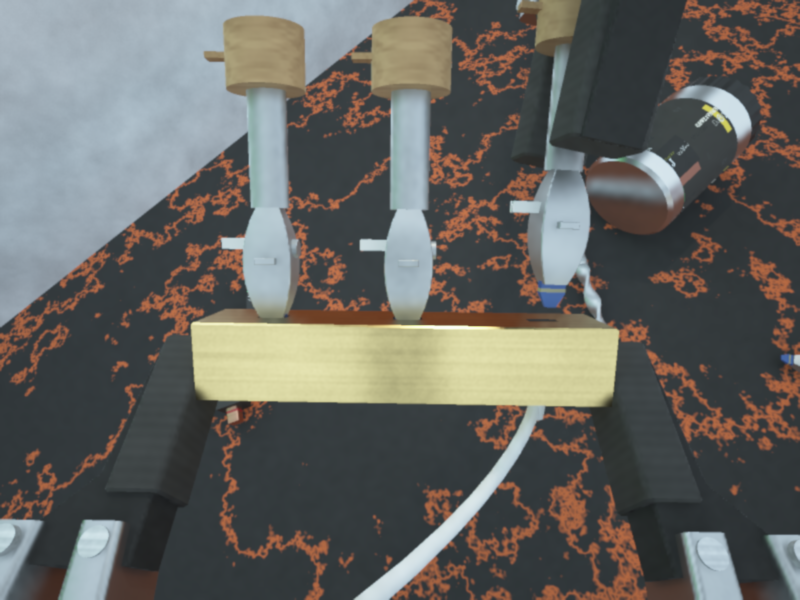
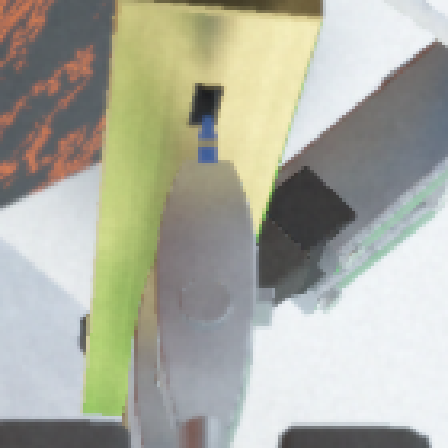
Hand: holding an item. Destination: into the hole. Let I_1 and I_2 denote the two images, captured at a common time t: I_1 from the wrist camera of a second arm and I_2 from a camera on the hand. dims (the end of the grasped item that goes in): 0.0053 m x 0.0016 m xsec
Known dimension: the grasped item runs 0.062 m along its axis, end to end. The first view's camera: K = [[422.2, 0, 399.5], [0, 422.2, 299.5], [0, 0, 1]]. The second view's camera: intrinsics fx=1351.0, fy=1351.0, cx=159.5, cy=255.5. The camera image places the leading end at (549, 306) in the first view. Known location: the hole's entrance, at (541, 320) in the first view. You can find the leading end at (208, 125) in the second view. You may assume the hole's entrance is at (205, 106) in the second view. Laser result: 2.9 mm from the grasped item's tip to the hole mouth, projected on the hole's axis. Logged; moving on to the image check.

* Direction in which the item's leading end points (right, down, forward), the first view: [-0.03, 0.98, 0.18]
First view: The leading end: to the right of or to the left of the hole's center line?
Right
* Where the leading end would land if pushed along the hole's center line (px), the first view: (548, 320)
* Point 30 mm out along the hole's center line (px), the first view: (551, 175)
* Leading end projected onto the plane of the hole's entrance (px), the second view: (209, 96)
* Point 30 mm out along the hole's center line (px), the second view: (192, 437)
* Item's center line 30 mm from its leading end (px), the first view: (564, 160)
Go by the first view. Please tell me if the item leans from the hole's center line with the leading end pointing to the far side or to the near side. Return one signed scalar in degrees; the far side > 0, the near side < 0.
+1
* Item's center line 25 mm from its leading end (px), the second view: (204, 401)
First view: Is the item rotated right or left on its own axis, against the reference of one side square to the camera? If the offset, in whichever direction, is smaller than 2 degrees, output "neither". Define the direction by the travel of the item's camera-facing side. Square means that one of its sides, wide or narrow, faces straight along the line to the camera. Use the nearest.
Right
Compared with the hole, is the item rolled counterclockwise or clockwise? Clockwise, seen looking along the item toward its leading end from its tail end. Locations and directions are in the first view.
Counterclockwise
